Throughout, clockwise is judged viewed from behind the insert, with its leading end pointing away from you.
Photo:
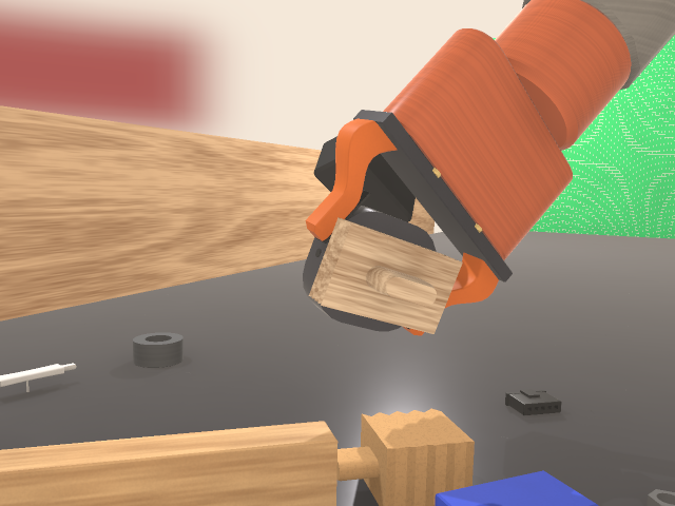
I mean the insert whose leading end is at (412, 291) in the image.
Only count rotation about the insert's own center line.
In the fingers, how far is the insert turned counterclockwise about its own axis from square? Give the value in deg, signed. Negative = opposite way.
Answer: -25
